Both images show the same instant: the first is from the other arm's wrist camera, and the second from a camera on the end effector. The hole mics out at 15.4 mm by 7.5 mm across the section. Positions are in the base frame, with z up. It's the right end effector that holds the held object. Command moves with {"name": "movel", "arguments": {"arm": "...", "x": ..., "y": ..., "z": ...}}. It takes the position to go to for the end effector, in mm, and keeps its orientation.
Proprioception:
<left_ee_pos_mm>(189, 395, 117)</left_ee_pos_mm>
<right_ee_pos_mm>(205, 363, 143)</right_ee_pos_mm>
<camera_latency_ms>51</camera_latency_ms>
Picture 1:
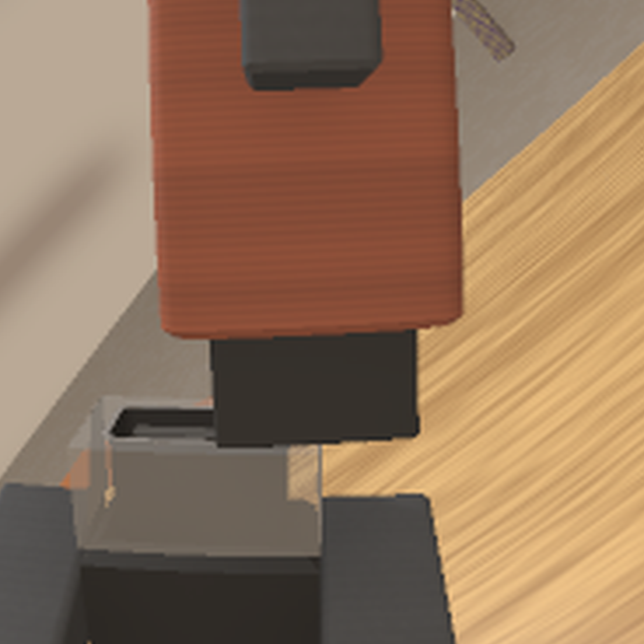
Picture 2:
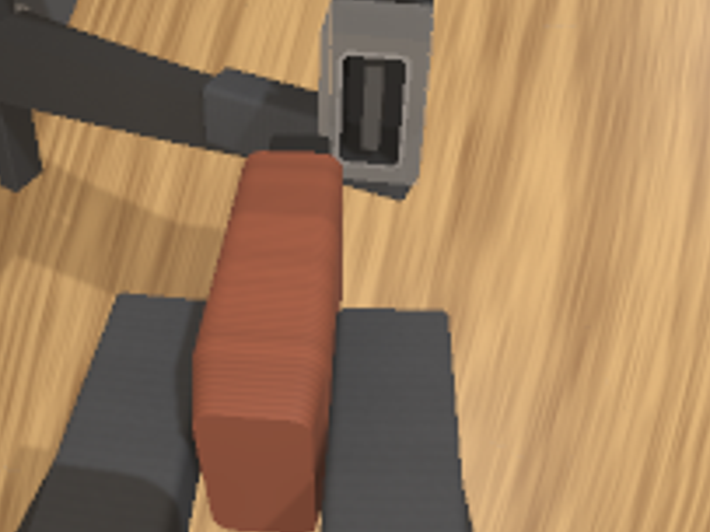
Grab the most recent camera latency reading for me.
51 ms
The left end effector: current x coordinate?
189 mm
